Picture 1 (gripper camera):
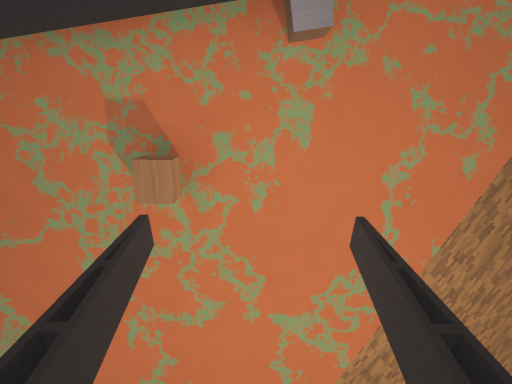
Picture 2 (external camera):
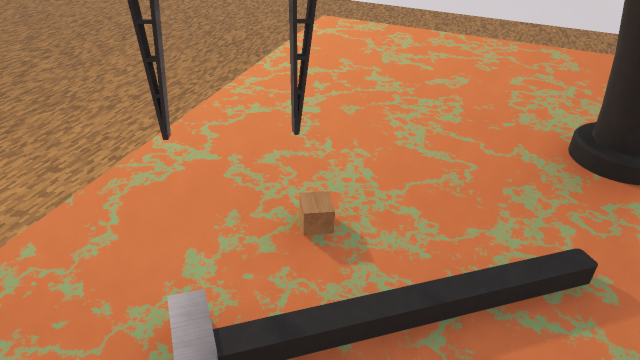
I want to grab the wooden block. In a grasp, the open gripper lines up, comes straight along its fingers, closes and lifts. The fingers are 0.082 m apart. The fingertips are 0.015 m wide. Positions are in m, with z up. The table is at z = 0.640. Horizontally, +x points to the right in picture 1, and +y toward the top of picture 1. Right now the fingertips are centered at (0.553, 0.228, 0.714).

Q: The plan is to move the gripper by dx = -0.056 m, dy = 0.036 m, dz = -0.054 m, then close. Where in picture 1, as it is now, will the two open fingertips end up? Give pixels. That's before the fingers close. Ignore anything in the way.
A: (80, 134) and (226, 136)

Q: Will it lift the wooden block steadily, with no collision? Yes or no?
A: No
